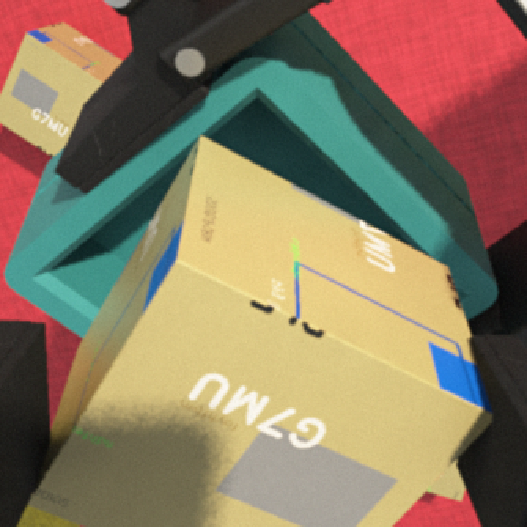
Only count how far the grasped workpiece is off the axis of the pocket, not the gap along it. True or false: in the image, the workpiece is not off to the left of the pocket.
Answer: True

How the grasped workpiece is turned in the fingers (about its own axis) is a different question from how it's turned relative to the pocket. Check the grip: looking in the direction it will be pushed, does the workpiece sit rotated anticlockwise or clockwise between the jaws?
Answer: It sits rotated clockwise between the jaws.

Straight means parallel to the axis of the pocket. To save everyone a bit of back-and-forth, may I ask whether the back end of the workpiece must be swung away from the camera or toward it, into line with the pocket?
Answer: Away

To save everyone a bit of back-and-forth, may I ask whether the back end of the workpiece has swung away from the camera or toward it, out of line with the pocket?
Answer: Toward

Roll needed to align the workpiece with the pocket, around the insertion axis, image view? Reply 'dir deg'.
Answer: cw 17.0

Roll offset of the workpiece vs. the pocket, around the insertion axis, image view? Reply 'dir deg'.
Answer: ccw 17.0

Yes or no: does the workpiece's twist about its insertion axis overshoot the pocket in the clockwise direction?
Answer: No

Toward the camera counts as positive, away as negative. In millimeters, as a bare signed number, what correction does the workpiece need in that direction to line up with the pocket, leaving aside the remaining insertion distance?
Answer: -5

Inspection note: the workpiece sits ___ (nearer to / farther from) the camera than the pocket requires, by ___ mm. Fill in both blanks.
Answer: Nearer to, 5 mm
